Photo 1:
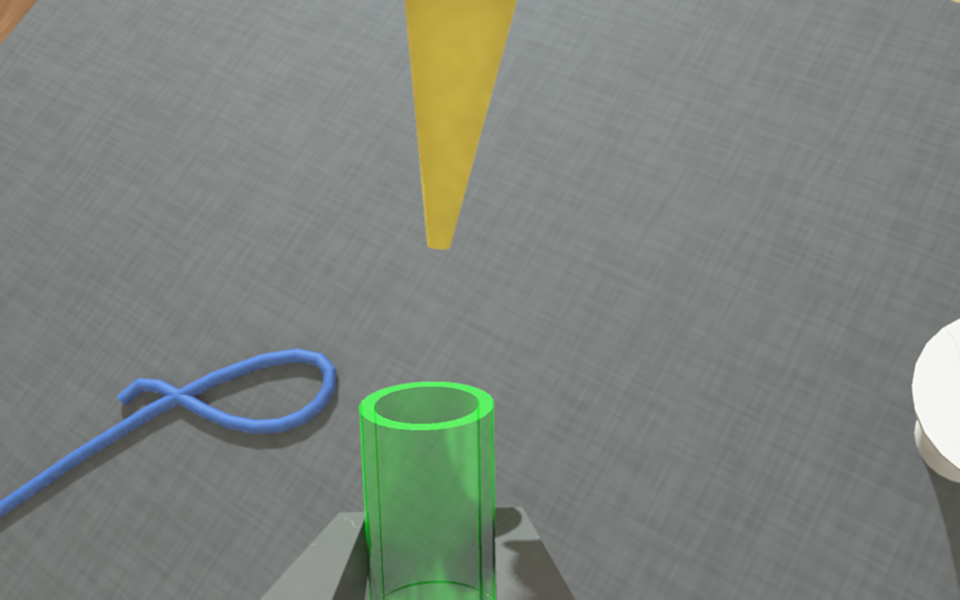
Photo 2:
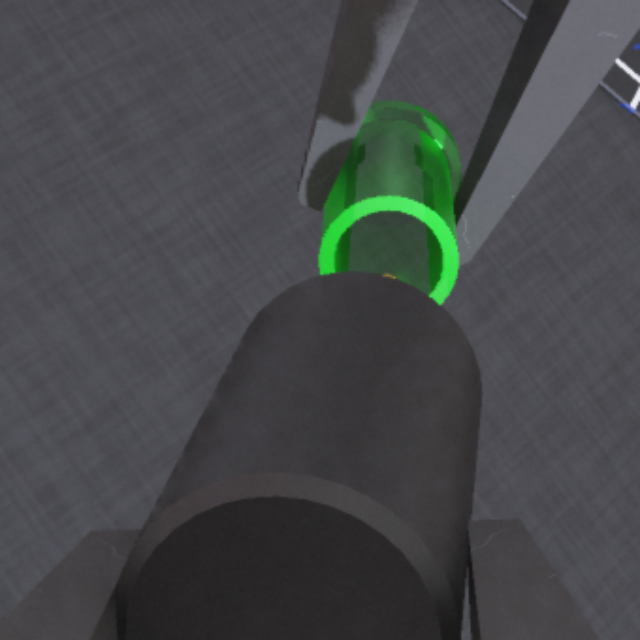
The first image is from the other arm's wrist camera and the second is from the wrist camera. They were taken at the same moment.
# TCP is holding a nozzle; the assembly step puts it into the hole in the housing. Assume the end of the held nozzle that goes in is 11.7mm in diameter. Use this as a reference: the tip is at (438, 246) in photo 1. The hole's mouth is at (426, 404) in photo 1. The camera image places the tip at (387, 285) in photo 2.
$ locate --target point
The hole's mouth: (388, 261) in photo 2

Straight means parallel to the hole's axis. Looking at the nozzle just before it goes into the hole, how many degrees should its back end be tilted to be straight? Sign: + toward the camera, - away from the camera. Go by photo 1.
-3°
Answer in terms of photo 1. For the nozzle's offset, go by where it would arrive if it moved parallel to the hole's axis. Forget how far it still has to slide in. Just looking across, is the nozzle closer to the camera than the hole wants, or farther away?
closer
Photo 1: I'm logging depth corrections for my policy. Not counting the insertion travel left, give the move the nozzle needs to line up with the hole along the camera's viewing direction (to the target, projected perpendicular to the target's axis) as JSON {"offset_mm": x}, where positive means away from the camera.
{"offset_mm": 5.0}
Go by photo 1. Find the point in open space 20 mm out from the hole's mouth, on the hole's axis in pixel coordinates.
(421, 232)
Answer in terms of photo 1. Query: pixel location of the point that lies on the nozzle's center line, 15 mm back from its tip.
(451, 100)
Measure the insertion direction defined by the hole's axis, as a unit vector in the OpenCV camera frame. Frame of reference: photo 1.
[0.01, 0.97, 0.24]
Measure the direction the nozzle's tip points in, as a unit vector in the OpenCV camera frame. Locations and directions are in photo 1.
[-0.10, 0.96, 0.28]
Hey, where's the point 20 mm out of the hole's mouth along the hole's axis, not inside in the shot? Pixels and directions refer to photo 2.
(388, 337)
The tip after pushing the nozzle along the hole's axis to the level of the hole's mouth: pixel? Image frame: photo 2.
(387, 217)
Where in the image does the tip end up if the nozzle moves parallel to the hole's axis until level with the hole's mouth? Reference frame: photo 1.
(443, 419)
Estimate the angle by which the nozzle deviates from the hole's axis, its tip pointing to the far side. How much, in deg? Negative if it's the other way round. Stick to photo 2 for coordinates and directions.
5
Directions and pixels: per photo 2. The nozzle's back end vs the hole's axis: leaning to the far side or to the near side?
near side
